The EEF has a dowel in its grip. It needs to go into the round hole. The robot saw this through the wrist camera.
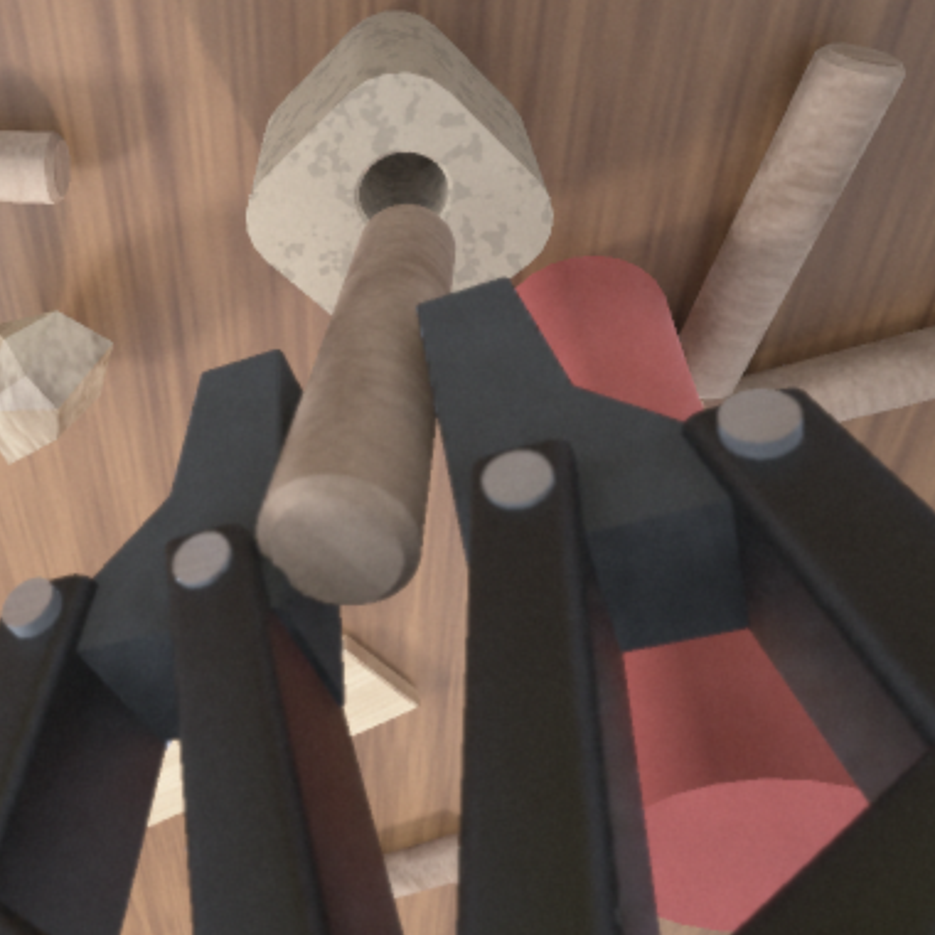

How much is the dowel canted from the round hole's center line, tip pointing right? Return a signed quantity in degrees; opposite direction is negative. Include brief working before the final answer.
Tip at [407, 246]
50 mm back along its center line: [355, 468]
If it were straight, that would be at [426, 529]
The difference has a component of 65.8 px left
At about 12.08 px/mm, that's 65.8 / 12.08 = 5.4 mm
Its back end leans asin(5.4 / 50) = 6° that way, so its tip points right
Answer: +6
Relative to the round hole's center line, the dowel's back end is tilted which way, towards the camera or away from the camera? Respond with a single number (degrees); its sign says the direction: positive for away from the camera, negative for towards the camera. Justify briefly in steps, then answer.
If it were straight, the dowel would be seen about 29° from end-on
It's seen about 22° from end-on
Its back end leans 29 - 22 = 7° towards the camera, so its tip points away from the camera
Answer: -7
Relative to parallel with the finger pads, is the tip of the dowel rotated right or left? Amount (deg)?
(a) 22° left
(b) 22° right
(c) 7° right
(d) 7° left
c
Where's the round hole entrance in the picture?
[403, 195]
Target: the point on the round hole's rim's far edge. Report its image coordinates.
[406, 234]
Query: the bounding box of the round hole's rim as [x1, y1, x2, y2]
[359, 154, 448, 234]
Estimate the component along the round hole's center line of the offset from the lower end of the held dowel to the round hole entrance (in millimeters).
15.0 mm
